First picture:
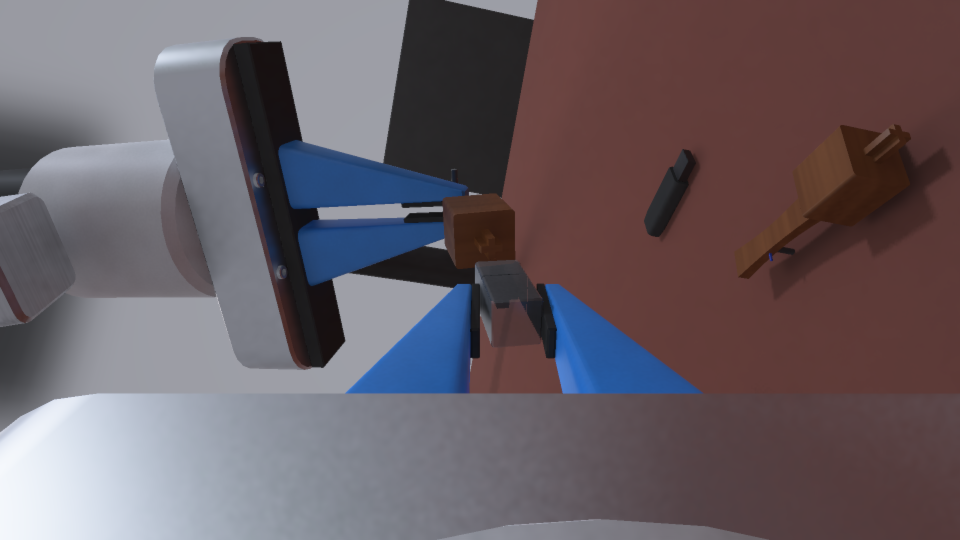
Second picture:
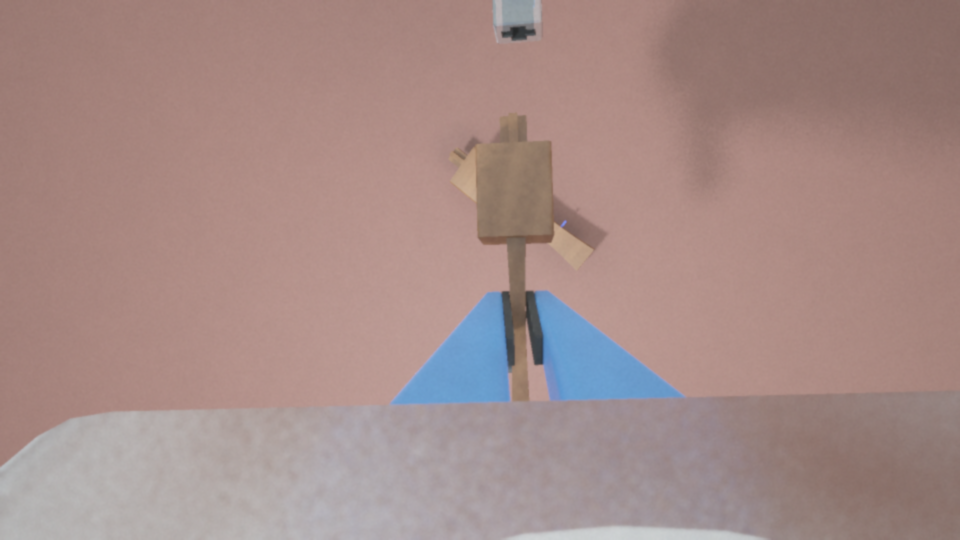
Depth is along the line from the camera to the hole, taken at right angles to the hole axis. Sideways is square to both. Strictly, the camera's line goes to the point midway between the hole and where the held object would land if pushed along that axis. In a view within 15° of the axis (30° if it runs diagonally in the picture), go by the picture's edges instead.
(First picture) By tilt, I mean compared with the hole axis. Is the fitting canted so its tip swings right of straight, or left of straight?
Right
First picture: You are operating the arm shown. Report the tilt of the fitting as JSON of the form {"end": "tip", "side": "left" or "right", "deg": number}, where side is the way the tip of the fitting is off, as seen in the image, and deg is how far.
{"end": "tip", "side": "right", "deg": 3}
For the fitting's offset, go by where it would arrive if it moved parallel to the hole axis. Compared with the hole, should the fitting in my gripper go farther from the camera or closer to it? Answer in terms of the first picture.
It should go farther from the camera.
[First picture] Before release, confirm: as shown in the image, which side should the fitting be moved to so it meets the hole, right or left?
Left
